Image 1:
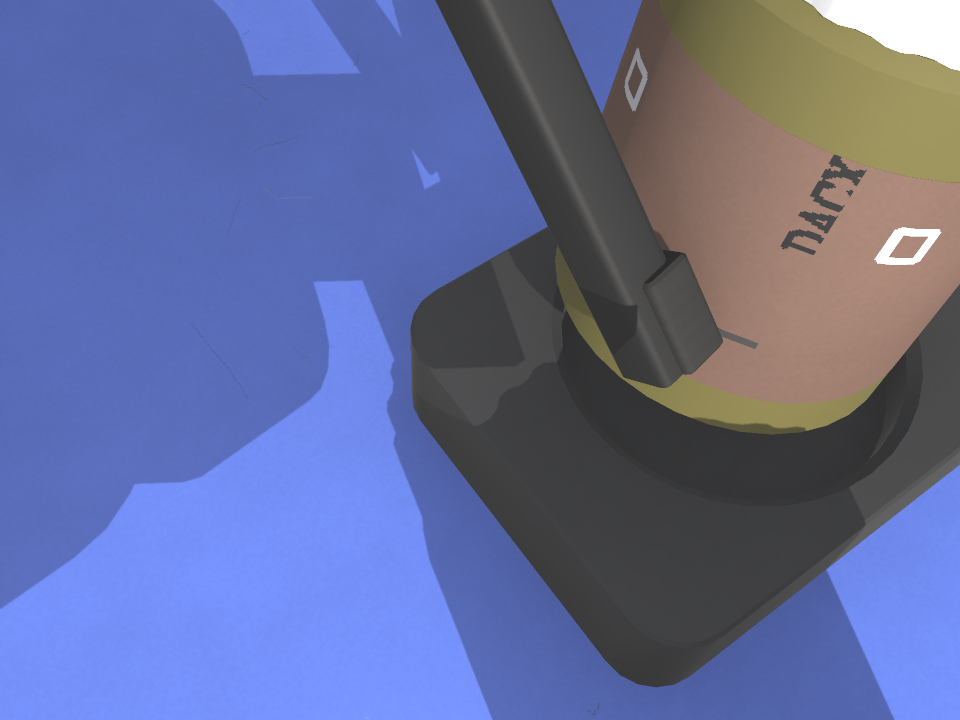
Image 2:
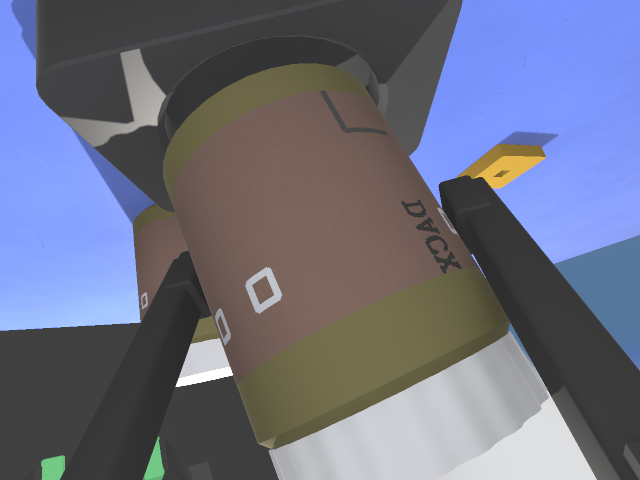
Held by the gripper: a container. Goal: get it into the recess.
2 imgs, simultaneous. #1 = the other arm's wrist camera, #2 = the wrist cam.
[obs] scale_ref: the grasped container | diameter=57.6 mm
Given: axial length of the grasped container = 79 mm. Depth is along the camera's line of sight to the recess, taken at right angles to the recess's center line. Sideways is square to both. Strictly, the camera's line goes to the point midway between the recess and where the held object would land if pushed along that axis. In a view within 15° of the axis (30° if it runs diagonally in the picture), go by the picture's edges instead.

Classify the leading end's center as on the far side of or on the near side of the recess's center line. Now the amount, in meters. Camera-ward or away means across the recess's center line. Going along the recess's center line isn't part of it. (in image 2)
near side, 0.0041 m
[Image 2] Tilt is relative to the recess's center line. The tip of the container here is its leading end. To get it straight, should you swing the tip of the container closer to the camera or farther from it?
closer
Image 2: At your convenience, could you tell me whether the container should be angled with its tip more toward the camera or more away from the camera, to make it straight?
Toward
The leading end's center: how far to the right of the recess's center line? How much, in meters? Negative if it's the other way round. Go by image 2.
-0.0031
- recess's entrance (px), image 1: (736, 333)
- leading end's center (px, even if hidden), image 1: (718, 298)
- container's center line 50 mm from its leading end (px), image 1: (854, 51)
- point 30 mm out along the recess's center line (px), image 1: (785, 228)
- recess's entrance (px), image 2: (278, 129)
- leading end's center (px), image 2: (271, 148)
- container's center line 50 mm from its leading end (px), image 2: (353, 317)
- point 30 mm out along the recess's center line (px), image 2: (300, 224)
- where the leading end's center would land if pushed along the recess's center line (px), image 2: (265, 122)
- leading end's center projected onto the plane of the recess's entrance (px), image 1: (707, 324)
